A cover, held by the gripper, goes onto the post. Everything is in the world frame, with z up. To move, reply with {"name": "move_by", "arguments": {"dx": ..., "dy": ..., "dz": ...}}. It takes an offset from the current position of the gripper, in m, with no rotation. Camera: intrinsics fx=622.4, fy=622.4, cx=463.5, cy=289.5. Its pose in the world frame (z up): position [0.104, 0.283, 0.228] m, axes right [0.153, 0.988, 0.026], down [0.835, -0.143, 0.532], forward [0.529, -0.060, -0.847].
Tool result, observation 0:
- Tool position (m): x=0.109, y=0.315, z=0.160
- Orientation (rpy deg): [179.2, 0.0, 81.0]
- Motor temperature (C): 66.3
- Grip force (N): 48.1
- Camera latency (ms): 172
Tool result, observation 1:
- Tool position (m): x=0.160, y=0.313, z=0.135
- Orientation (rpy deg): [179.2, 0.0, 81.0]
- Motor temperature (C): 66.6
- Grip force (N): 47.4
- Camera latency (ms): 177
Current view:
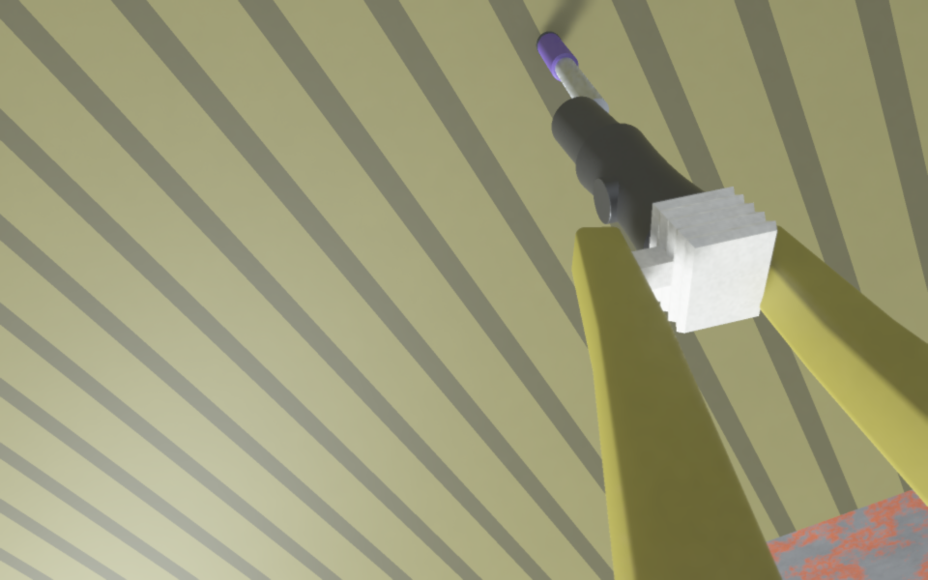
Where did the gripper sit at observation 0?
x=0.109, y=0.315, z=0.160

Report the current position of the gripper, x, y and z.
x=0.160, y=0.313, z=0.135

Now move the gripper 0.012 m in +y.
{"name": "move_by", "arguments": {"dx": 0.000, "dy": 0.012, "dz": 0.000}}

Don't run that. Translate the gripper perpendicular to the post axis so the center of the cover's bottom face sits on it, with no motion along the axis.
{"name": "move_by", "arguments": {"dx": -0.001, "dy": 0.005, "dz": 0.000}}
